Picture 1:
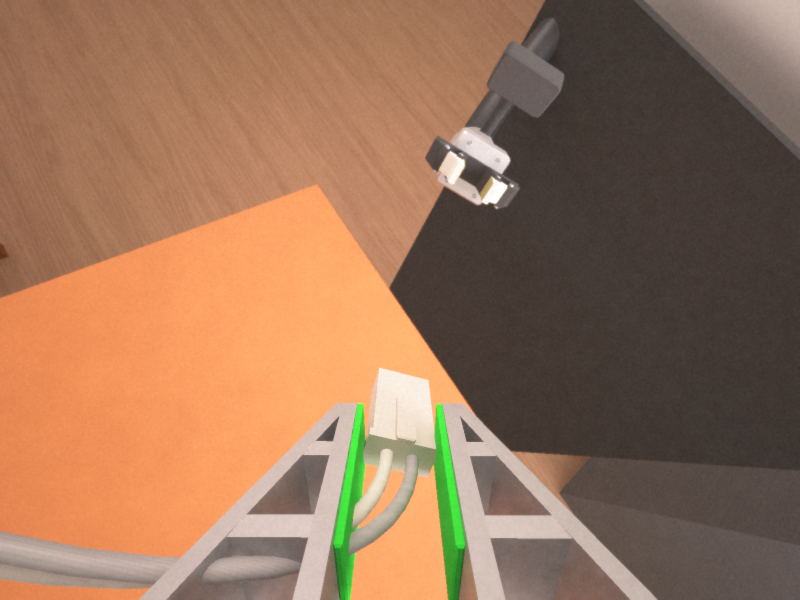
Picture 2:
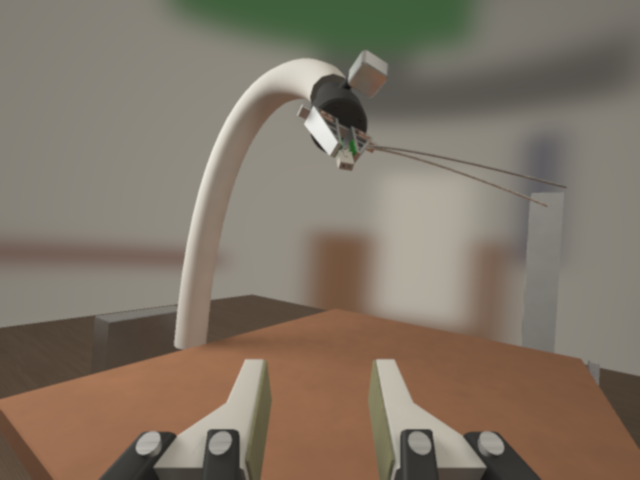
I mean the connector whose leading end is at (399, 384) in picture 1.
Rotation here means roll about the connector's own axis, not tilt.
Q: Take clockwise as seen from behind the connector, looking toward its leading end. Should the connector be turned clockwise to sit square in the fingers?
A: No

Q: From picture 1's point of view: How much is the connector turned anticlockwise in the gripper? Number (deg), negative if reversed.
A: -17

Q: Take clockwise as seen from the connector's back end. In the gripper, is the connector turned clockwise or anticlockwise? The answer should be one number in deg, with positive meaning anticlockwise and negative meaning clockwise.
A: -17
